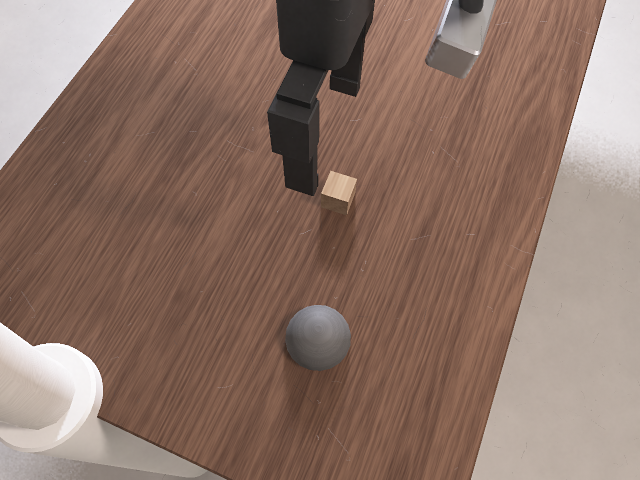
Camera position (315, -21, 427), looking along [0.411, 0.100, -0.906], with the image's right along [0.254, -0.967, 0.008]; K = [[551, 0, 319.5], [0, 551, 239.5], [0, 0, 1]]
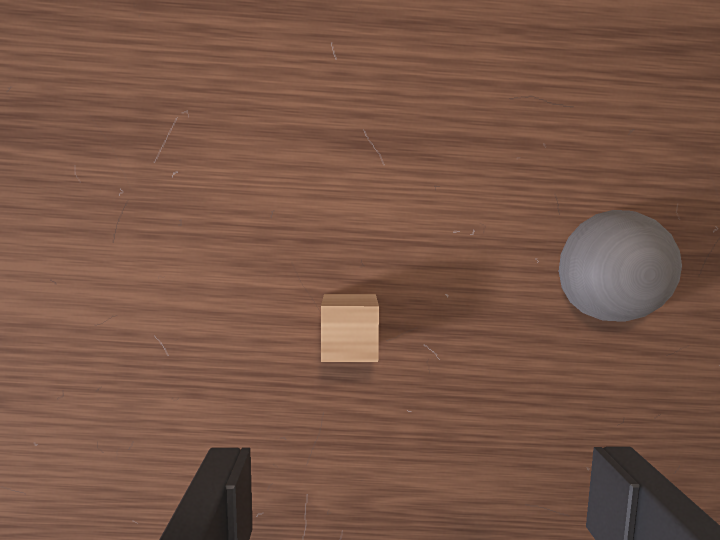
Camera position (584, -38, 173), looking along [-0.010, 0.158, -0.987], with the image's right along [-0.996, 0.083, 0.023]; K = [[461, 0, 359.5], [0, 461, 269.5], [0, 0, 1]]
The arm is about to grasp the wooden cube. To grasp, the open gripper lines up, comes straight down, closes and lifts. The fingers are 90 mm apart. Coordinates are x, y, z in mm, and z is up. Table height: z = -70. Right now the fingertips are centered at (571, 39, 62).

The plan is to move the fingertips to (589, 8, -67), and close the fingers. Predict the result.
It's held firmly, and lifts cleanly.
